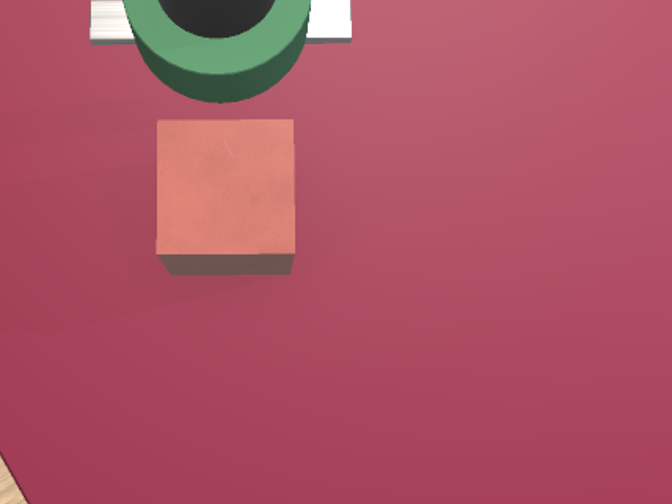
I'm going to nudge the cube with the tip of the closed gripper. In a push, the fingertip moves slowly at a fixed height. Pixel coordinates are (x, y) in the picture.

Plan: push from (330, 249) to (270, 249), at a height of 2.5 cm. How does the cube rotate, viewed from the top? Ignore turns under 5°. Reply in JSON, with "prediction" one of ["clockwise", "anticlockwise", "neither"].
{"prediction": "clockwise"}

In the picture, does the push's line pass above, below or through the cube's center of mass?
Below it

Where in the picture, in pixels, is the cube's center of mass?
(228, 202)
